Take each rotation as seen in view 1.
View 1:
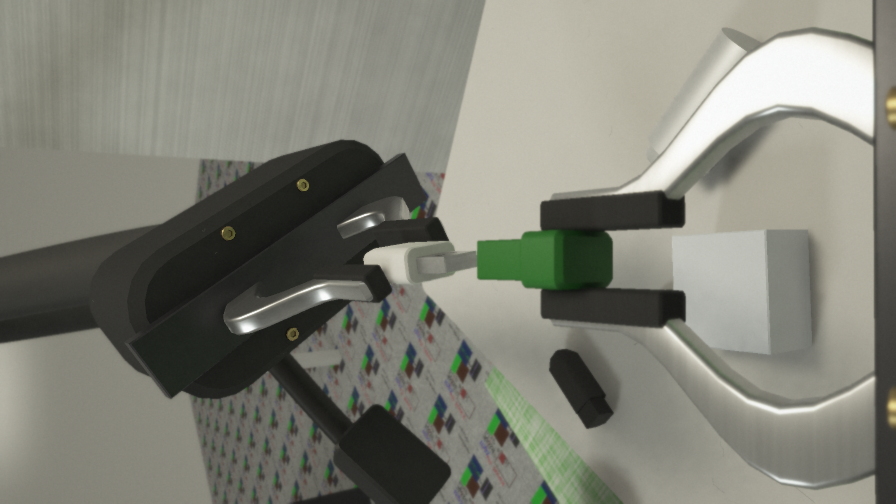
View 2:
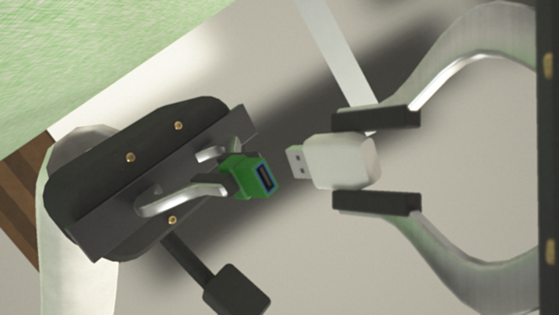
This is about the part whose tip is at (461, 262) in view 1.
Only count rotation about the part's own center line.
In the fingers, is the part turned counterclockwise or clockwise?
Clockwise
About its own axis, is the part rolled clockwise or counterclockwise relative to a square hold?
Clockwise
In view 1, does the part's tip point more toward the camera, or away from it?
Toward
